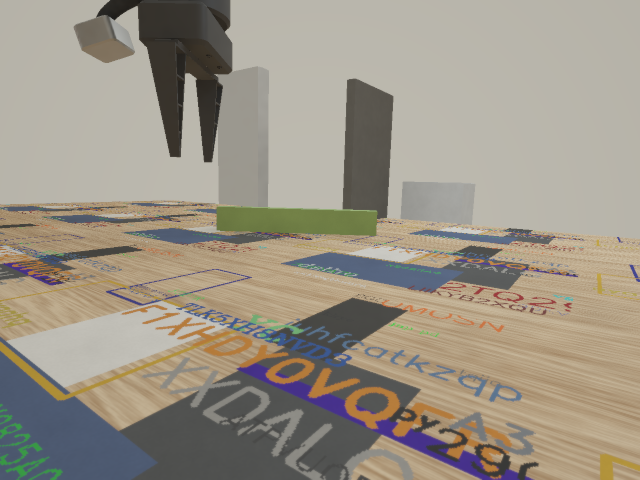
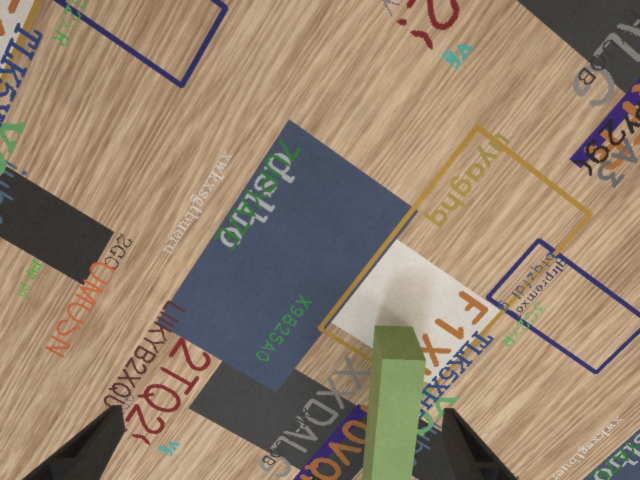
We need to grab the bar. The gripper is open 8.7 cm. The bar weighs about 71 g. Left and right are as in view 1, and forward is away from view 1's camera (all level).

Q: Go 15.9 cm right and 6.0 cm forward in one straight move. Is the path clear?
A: Yes
